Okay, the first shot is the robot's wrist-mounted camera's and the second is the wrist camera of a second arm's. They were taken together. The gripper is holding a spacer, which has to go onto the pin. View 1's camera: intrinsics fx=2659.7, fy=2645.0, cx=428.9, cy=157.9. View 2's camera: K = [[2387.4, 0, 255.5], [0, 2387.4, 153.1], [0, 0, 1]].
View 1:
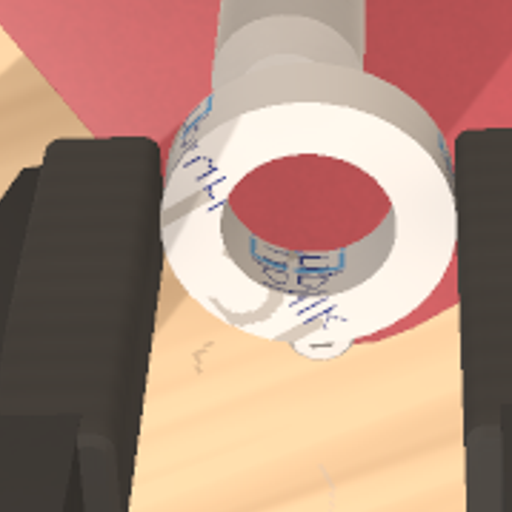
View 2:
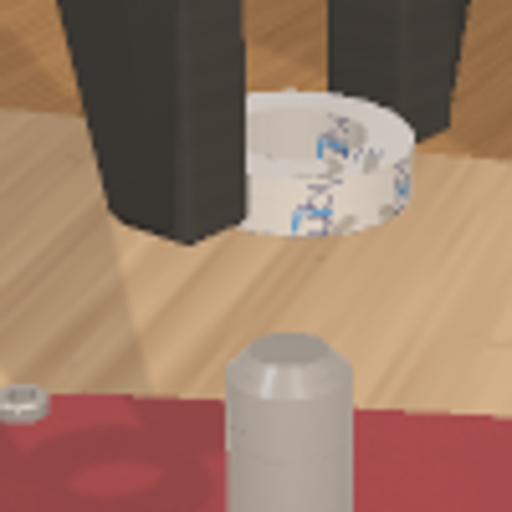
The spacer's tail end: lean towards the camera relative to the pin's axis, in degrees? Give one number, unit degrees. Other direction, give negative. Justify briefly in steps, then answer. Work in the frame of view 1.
Leading end at (310, 182)
10 mm back along its center line: (306, 271)
If it were straight, that would be at (306, 264)
The difference has a component of 7.1 px farther from the camera
At about 13.41 px/mm, that's 7.1 / 13.41 = 0.5 mm
Its tail end leans asin(0.5 / 10) = 3° that way, so its leading end points closer to the camera
=> -3
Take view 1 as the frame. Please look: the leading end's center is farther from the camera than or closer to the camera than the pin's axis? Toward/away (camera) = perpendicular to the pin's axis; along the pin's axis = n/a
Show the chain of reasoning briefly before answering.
View 1: leading end at (310, 182), pin at (286, 95)
View 2: leading end at (295, 190), pin at (288, 349)
Let g be the gap along the axis, d the offset away from view 1's camera, and s the offset to the right in view 1
s ≈ 2.0 mm
In view 1 it looks 5.6 mm out along the axis: 0.49 g + 0.87 d - 0.01 s = 5.6
In view 2 it looks 13.0 mm out along the axis: 0.9 g - 0.31 d + 0.3 s = 13.0
Solving: g = 13.4 mm, d = -1.1 mm
=> Closer
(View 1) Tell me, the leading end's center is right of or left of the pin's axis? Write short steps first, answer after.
Leading end at (310, 182), pin at (286, 95)
Gap along the axis ≈ 13.4 mm
Pushed straight on, it lands at (315, 84)
Its miss has a component of 28.3 px right
Scale that way ≈ 14.31 px/mm
Offset = 28.3 / 14.31 = 2.0 mm
=> Right
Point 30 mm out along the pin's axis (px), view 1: (269, 336)
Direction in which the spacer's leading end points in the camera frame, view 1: [-0.01, -0.55, 0.83]
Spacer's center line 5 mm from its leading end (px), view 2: (297, 134)
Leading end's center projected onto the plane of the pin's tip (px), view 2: (297, 338)
